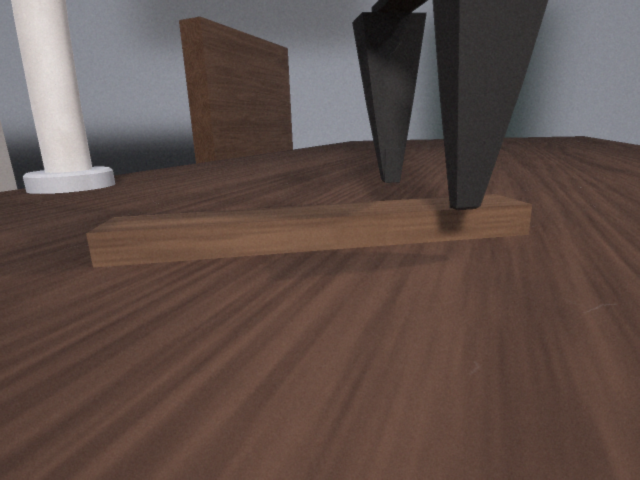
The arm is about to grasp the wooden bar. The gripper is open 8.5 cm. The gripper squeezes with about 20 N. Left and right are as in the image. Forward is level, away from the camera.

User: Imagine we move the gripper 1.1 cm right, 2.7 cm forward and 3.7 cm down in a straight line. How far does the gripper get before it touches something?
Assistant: About 2.9 cm
